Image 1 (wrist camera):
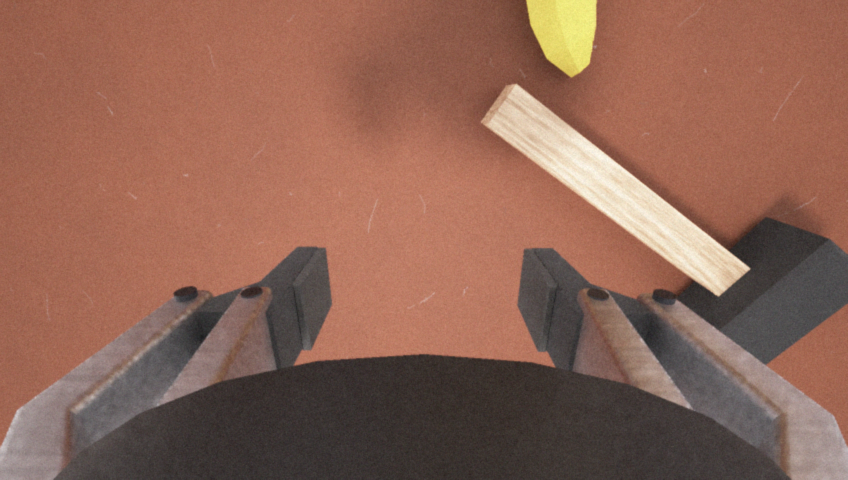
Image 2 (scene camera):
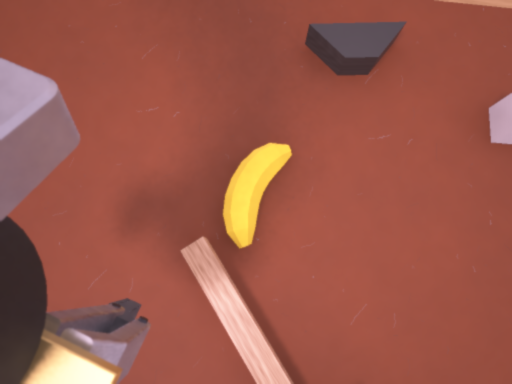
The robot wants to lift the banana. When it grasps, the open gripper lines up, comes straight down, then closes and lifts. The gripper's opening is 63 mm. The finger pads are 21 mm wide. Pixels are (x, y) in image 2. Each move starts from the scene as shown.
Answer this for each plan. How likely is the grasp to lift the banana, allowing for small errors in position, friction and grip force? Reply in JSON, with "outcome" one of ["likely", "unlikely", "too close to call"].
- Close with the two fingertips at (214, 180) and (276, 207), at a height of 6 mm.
{"outcome": "likely"}
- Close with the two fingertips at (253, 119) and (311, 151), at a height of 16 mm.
{"outcome": "unlikely"}
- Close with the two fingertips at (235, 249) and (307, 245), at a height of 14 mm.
{"outcome": "unlikely"}
